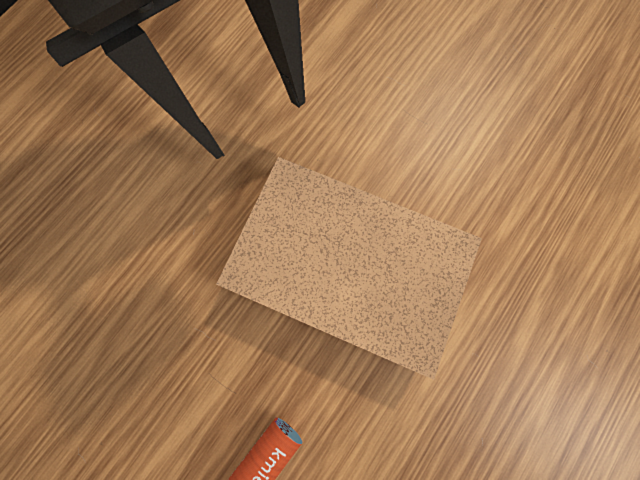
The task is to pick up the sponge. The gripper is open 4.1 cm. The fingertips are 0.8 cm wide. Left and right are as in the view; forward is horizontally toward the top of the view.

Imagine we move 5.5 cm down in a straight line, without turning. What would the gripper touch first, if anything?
The table
